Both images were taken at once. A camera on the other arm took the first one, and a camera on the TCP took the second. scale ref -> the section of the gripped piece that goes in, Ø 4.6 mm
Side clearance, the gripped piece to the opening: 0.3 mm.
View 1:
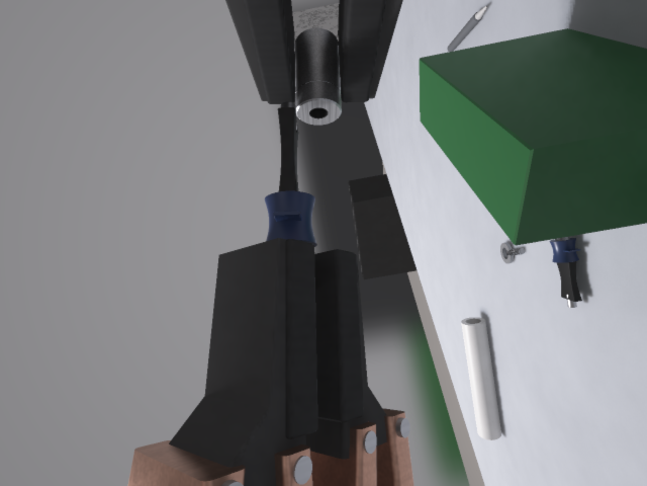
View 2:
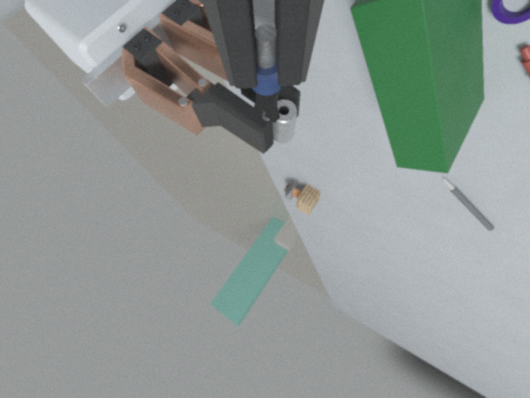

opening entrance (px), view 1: (318, 113)
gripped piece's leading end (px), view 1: (288, 106)
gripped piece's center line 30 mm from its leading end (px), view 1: (290, 207)
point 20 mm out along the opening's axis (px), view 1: (320, 176)
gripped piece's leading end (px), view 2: (266, 117)
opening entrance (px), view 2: (283, 110)
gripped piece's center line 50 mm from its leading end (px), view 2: (265, 40)
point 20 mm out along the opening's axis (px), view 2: (285, 85)
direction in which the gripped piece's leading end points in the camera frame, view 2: [0.00, 0.28, 0.96]
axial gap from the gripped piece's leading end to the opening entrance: 0 mm
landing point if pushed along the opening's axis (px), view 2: (266, 117)
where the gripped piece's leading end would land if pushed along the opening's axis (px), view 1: (288, 105)
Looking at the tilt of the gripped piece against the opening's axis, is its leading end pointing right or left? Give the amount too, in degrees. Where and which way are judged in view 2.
left, 1°
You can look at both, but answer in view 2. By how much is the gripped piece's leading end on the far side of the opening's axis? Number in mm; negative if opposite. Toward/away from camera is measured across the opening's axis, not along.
-4
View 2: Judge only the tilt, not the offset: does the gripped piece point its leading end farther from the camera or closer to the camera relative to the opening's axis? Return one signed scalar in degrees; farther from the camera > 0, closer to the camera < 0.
0
